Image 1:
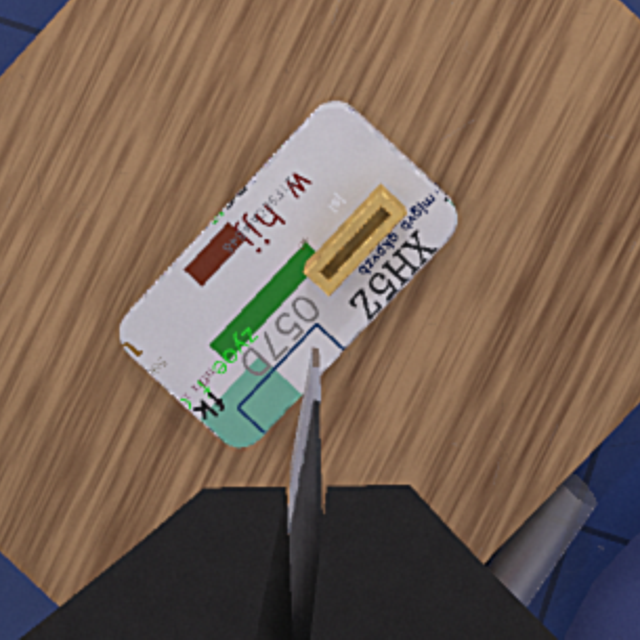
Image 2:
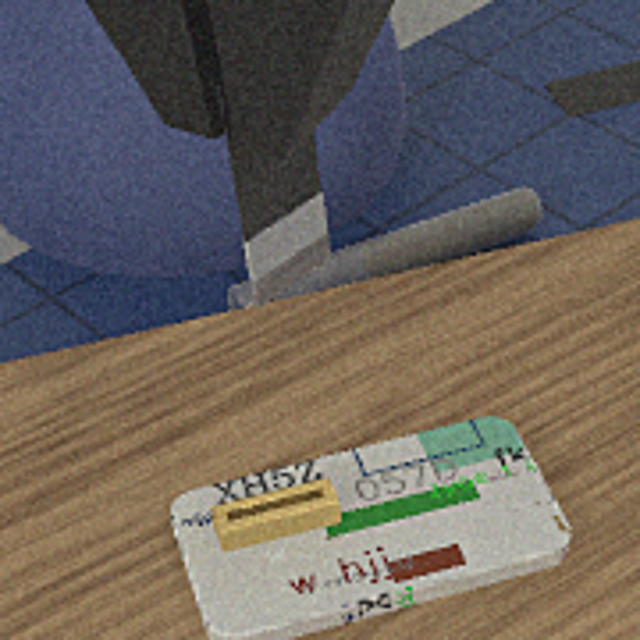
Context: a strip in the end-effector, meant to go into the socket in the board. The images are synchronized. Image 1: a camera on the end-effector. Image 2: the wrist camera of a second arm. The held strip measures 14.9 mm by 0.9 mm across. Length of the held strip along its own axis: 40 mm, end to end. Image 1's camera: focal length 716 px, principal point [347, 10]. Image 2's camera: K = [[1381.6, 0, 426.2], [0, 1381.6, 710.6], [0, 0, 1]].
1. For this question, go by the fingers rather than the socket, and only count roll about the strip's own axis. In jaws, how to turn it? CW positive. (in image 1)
-12°
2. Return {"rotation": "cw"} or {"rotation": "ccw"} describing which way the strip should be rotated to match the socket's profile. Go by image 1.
{"rotation": "cw"}
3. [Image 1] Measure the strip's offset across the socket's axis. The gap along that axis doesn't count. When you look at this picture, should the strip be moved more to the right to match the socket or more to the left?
right
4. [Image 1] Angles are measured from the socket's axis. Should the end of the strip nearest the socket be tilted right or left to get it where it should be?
right
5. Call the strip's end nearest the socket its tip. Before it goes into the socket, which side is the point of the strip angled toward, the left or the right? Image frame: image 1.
It's angled toward the left.
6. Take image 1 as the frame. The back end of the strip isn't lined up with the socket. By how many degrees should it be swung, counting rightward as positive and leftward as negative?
-5°
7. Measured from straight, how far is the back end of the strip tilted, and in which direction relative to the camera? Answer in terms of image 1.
3°, away from the camera
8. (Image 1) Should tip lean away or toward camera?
away
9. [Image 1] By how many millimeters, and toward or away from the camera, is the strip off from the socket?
5.3 mm away from the camera.
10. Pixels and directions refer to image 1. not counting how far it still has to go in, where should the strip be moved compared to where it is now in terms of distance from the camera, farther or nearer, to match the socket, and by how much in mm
nearer, 5.3 mm
